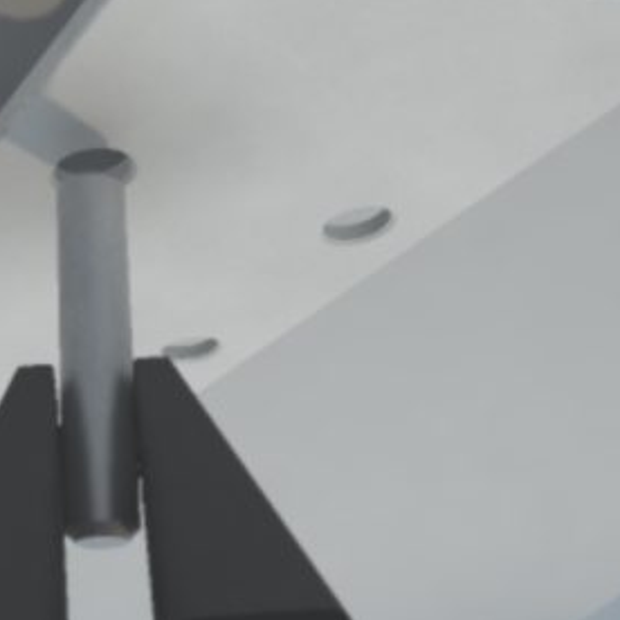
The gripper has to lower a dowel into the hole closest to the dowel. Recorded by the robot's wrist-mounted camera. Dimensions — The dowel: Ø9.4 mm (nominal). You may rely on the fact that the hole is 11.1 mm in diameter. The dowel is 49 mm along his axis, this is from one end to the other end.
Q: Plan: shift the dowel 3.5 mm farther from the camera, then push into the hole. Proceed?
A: No. Swing the dowel's rear end 5 degrees right, pivoting on its tip. Then make that move, and slide it straight in.
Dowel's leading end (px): (90, 181)
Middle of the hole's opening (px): (93, 173)
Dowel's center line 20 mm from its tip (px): (94, 315)
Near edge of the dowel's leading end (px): (88, 170)
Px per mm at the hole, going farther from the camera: 3.8
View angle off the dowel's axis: 59 degrees
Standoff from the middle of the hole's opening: 3.5 mm
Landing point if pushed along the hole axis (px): (87, 160)
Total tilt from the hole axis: 5 degrees
